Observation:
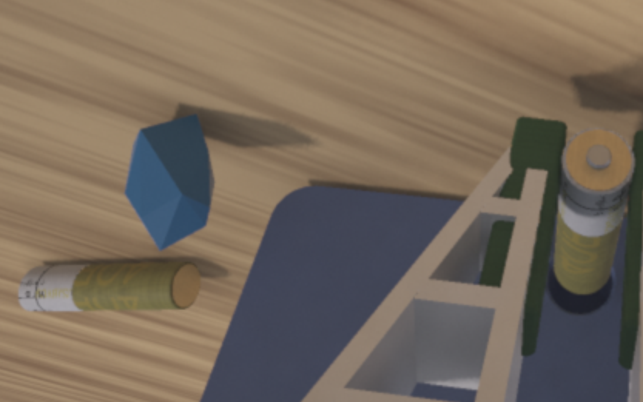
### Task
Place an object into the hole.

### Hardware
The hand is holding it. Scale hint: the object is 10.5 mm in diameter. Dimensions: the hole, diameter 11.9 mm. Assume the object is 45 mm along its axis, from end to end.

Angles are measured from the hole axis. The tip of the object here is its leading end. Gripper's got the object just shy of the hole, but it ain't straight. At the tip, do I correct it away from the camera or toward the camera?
Toward
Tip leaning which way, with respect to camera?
Away from the camera.
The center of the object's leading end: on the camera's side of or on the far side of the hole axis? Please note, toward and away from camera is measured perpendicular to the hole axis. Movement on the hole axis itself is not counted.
Far side
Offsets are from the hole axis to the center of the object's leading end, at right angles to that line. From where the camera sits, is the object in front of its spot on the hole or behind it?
behind
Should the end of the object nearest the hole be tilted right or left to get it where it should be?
right
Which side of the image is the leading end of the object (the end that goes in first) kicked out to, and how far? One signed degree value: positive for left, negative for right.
2.1°
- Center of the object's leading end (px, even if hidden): (582, 265)
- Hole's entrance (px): (580, 280)
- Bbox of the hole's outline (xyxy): [547, 249, 612, 312]
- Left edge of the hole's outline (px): (547, 278)
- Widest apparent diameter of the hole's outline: 65 px
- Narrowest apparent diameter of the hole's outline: 63 px
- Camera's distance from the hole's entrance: 17.4 cm
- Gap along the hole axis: 2.4 mm
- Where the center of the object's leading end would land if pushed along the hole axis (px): (582, 271)
